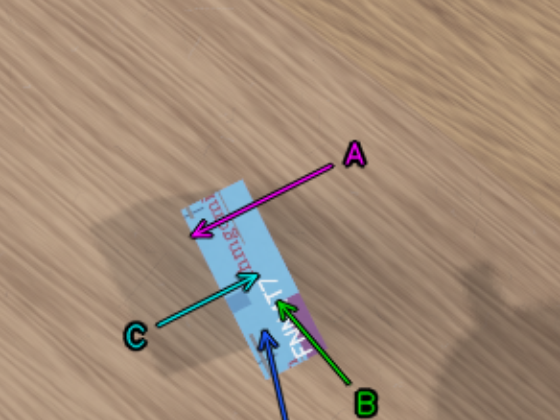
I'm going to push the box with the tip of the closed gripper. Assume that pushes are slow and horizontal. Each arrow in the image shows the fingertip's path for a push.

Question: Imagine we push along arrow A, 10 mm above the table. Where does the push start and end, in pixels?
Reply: From [331, 165] to [193, 235]

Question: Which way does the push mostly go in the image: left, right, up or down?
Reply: left

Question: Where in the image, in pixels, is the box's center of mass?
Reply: [250, 271]

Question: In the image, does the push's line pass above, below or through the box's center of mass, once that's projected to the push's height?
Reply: Above it

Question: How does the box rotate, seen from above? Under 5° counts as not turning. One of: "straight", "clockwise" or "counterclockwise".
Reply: counterclockwise
